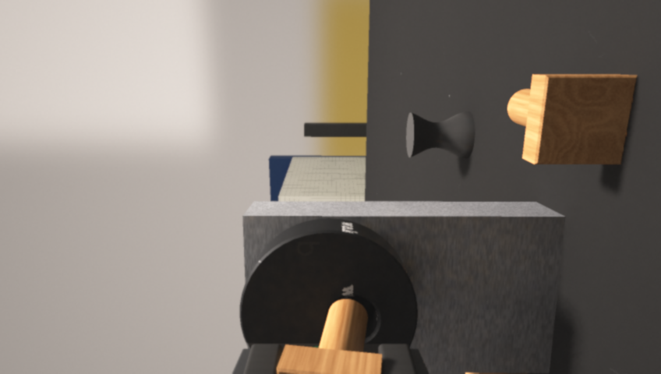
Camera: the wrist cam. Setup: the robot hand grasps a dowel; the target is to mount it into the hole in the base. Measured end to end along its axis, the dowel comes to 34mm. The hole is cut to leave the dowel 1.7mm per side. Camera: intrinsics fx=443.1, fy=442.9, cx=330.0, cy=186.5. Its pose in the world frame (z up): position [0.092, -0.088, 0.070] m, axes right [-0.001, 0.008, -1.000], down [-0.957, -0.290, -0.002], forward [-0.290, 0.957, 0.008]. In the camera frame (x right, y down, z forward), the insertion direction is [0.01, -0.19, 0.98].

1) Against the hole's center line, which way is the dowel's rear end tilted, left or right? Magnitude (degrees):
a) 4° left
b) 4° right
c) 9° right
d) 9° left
d

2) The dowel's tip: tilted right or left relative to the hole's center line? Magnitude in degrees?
Right, 9°

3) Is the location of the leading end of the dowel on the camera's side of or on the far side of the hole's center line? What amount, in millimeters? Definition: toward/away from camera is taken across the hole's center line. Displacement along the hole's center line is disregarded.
Camera's side, 2.7 mm

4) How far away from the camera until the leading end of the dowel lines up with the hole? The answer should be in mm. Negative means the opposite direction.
2.7

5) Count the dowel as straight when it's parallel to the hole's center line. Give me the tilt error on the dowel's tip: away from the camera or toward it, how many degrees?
Toward the camera, 8°

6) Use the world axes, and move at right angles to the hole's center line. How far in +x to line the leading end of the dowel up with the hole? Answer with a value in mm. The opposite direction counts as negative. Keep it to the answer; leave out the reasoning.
-2.6

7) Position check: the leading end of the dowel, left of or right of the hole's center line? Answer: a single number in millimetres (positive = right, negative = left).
-1.2

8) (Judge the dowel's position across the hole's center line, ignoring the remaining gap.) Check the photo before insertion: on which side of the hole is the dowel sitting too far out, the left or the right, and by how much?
The left, 1.2 mm

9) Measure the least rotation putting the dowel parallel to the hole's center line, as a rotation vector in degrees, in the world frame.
[9, 1, 9]

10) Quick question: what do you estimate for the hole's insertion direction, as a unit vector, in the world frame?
[-0.10, 0.99, 0.00]
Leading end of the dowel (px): [348, 316]
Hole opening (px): [352, 320]
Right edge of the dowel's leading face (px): [367, 316]
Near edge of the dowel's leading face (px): [346, 299]
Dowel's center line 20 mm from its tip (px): [337, 366]
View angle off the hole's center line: 28°
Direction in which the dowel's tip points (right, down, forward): [0.16, -0.33, 0.93]
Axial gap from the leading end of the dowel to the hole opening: 2.4 mm
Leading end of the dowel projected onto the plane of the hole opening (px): [347, 311]
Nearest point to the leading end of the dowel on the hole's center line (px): [353, 324]
